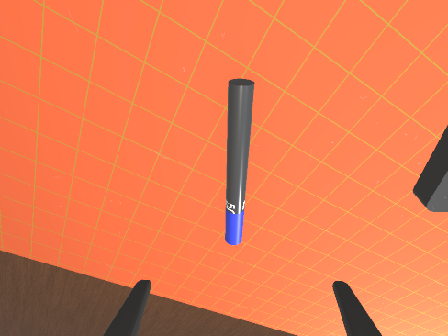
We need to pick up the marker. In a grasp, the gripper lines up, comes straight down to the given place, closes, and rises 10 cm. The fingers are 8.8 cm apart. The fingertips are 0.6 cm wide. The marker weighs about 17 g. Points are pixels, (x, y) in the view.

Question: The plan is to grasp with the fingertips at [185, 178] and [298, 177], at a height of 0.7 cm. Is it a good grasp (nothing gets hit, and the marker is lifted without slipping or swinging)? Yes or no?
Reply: Yes
